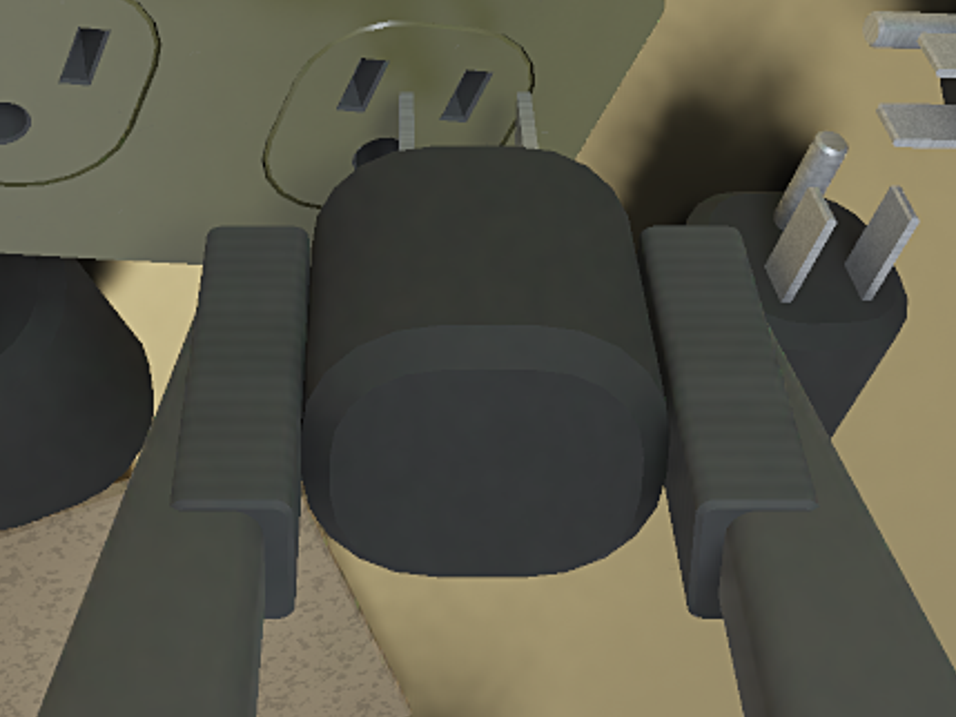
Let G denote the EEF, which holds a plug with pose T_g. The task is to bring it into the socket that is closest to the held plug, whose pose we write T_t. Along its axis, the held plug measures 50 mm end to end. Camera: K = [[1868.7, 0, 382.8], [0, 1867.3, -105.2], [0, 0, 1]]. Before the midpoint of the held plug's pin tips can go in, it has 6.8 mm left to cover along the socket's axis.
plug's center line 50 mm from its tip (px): (486, 476)
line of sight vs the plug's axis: 33°
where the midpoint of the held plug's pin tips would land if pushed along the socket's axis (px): (448, 109)
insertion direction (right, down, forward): [-0.21, -0.65, 0.73]
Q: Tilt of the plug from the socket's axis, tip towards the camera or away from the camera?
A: away
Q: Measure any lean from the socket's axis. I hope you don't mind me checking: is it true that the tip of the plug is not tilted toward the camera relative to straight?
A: Yes
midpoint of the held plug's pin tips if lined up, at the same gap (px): (412, 168)
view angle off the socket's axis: 50°
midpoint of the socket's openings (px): (398, 122)
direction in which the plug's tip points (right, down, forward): [0.00, -0.43, 0.90]
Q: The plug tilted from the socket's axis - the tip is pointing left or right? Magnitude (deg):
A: right, 8°
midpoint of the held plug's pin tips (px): (463, 155)
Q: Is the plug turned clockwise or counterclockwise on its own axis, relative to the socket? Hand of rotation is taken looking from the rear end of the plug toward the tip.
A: counterclockwise
